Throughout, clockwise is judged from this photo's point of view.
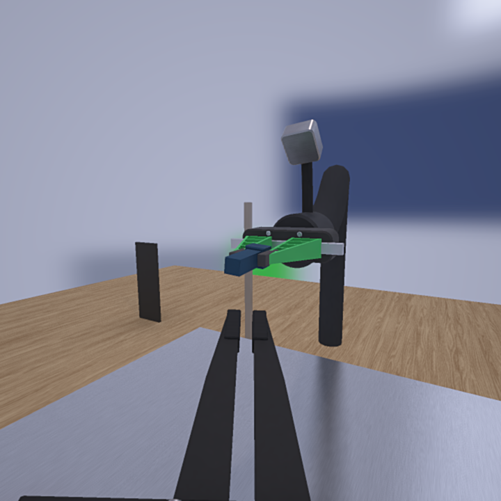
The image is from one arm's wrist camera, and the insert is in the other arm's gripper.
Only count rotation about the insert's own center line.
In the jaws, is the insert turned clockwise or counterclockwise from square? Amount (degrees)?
Clockwise, 6 degrees
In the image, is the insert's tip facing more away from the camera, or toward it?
Toward
